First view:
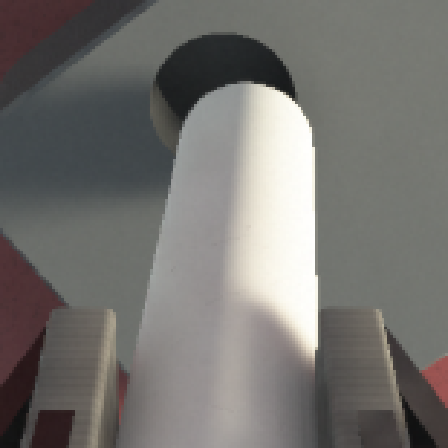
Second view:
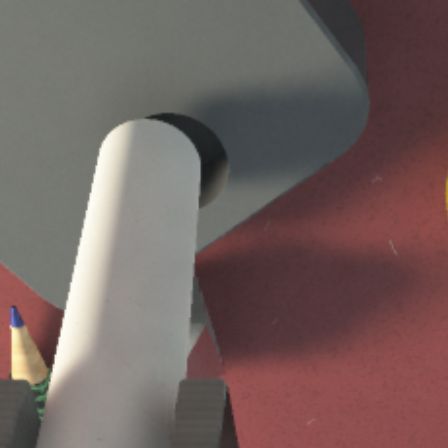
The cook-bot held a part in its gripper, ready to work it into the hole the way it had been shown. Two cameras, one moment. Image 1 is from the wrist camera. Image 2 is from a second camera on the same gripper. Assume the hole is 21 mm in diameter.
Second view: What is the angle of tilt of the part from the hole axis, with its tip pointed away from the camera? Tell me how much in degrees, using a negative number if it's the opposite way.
1
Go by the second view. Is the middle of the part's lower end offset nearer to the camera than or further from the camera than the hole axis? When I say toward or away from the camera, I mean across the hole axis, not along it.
Nearer
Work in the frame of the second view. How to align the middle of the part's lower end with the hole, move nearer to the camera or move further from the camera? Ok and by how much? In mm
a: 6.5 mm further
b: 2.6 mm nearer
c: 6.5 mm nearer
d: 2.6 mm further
d
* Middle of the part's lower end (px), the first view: [246, 146]
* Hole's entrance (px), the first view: [223, 104]
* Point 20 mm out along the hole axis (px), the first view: [223, 153]
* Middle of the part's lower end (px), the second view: [150, 166]
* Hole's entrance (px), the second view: [174, 164]
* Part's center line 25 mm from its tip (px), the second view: [139, 243]
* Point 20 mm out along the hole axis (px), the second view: [162, 221]
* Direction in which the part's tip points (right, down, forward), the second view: [-0.05, -0.72, 0.70]
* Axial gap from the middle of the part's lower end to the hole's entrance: 7.3 mm
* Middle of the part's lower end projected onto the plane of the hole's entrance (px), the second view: [155, 146]
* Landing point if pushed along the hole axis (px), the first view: [245, 128]
